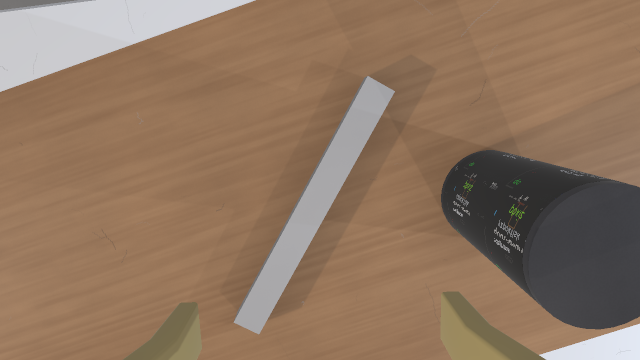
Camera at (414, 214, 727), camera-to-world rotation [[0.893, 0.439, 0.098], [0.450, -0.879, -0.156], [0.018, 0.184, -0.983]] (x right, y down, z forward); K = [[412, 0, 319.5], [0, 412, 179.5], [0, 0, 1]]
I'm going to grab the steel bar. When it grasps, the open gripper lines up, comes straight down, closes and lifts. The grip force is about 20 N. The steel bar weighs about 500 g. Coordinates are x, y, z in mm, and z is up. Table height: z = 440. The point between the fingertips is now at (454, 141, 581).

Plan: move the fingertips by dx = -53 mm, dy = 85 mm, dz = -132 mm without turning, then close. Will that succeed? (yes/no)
no
